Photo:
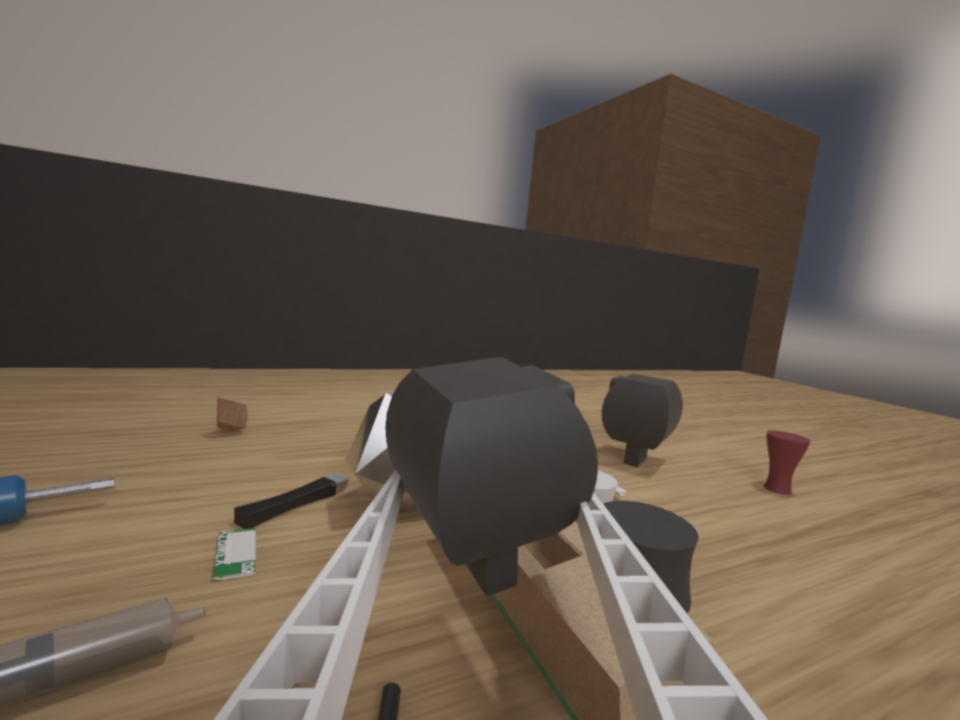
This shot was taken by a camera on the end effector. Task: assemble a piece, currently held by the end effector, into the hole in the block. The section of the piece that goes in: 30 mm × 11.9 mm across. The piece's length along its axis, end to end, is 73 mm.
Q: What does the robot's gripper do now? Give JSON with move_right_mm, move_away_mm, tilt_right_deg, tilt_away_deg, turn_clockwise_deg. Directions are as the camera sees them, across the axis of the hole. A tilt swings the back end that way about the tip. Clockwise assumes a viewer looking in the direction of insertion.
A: {"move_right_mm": 23.1, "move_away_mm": 23.0, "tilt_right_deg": -4, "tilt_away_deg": 2, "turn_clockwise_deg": 2}
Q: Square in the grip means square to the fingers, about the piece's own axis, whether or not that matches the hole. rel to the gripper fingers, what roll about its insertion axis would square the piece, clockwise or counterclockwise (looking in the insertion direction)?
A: clockwise
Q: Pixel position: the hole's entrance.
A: (540, 537)
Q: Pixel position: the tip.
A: (483, 566)
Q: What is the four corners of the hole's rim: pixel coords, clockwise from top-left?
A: (505, 523), (537, 512), (581, 554), (544, 567)
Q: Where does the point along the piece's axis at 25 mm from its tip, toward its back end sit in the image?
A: (482, 505)
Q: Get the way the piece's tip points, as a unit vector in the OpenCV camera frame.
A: [0.01, 0.96, 0.26]
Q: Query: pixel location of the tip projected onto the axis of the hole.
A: (539, 525)
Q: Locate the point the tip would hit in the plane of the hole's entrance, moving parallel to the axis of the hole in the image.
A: (484, 579)
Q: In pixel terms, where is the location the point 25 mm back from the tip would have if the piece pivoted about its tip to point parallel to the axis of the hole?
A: (477, 504)
